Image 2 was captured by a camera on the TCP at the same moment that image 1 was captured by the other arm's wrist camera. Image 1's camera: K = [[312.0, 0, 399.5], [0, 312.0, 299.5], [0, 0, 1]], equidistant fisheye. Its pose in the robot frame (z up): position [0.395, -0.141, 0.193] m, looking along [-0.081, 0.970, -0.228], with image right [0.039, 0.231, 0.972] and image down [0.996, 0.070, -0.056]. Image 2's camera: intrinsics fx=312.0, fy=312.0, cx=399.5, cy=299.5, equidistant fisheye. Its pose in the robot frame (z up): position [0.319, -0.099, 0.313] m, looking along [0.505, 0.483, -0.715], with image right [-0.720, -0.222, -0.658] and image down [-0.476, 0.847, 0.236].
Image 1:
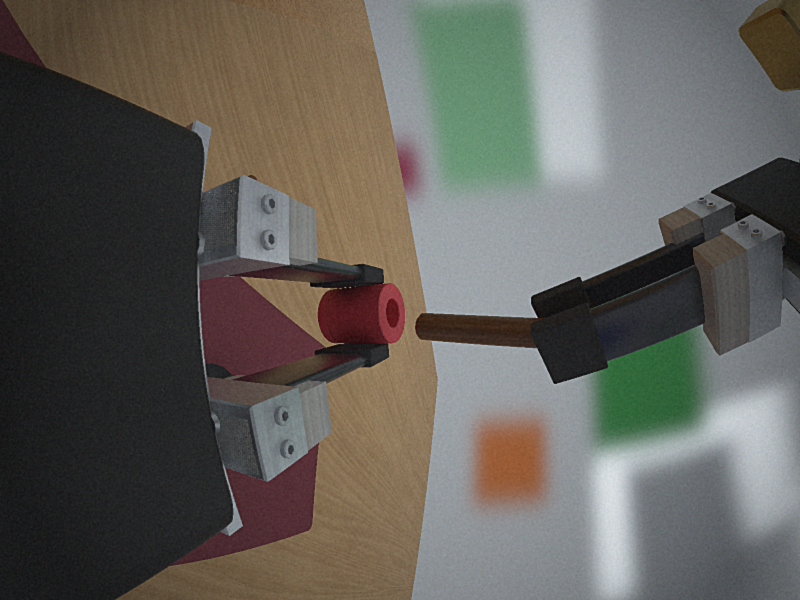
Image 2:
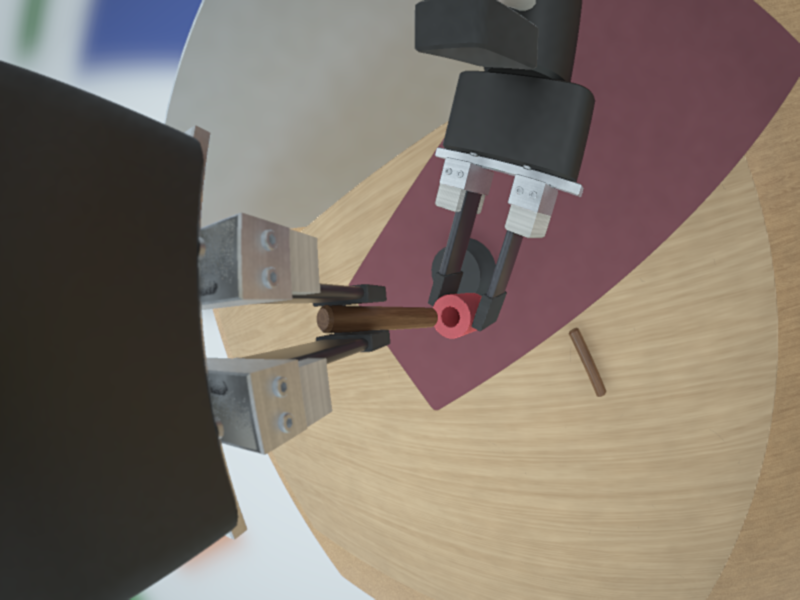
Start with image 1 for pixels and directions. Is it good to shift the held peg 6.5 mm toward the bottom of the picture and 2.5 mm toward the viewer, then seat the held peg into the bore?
Not yet. That move goes the wrong way. Tilt the held peg's tail end 6° toward the top of the picture and 3° away from the viewer, pivoting on its leading end. Shift the held peg 6.5 mm toward the top of the picture and 2.5 mm toward the viewer. Then slide it straight in.
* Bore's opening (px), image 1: [393, 313]
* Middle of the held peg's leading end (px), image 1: [419, 326]
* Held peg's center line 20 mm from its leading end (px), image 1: [462, 328]
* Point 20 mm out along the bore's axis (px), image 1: [434, 310]
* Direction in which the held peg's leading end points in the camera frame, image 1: [-0.88, -0.03, 0.47]
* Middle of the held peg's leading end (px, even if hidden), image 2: [431, 317]
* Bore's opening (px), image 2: [450, 316]
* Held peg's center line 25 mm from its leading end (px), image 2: [404, 317]
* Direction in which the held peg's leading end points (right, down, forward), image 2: [0.65, 0.03, 0.76]
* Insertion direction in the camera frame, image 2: [0.60, -0.06, 0.80]
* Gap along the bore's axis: 11.5 mm
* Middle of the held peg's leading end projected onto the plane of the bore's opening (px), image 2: [440, 315]
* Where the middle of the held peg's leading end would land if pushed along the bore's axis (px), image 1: [396, 326]
